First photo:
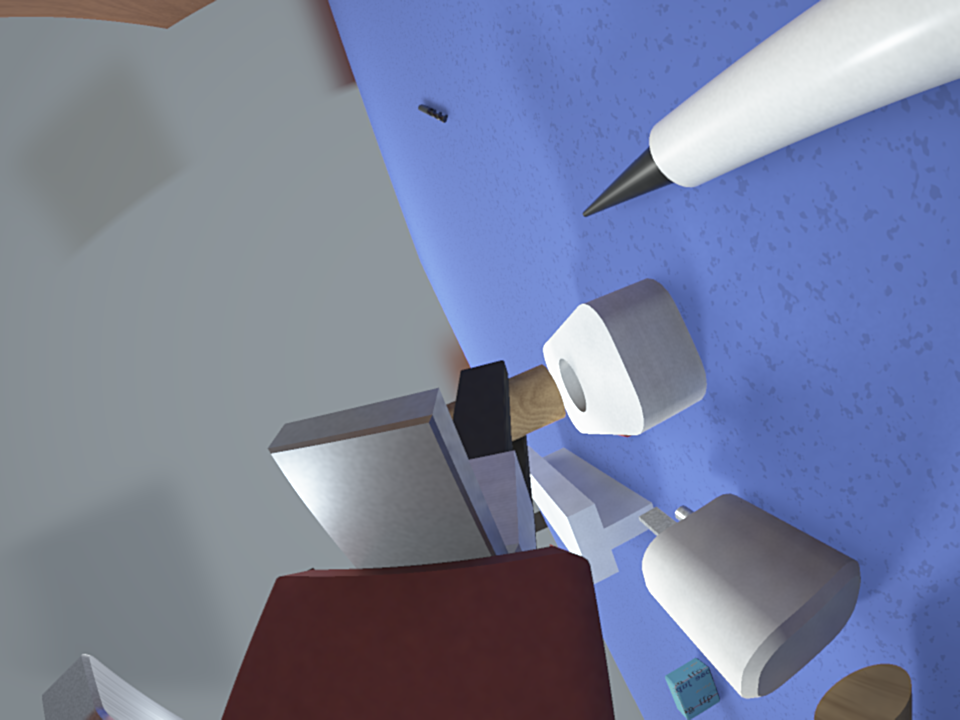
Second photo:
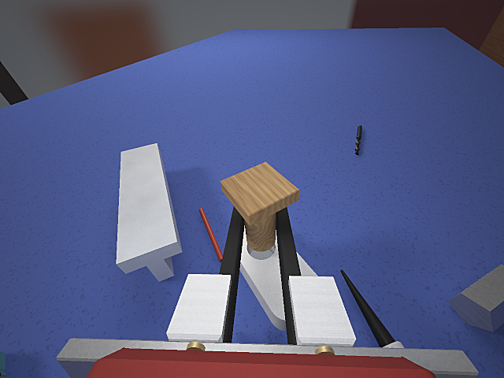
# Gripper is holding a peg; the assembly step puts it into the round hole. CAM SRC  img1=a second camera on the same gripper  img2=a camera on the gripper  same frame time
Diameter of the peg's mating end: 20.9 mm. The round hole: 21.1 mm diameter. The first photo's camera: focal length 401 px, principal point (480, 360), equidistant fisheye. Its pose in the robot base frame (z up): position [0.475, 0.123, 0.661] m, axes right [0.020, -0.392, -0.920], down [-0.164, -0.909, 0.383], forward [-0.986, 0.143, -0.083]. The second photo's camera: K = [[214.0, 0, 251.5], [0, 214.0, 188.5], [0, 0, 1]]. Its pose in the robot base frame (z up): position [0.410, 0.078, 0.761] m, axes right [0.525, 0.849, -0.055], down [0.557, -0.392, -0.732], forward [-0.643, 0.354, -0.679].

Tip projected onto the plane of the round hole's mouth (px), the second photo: (261, 244)
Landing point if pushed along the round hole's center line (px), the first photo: (569, 383)
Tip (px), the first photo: (552, 390)
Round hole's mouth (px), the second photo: (261, 246)
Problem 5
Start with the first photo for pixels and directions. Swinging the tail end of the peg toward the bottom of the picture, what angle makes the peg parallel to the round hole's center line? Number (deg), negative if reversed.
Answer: 0
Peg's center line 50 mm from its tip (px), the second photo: (258, 187)
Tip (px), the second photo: (260, 238)
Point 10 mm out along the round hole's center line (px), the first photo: (547, 396)
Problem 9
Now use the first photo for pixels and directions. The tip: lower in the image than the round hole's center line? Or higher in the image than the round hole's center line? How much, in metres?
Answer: Higher, 0.0012 m
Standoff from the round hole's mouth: 0.0070 m
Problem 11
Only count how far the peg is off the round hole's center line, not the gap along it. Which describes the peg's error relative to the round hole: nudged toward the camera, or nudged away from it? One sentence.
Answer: It's nudged away from the camera.
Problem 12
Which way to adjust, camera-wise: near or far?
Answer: Near.
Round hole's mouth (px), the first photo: (572, 385)
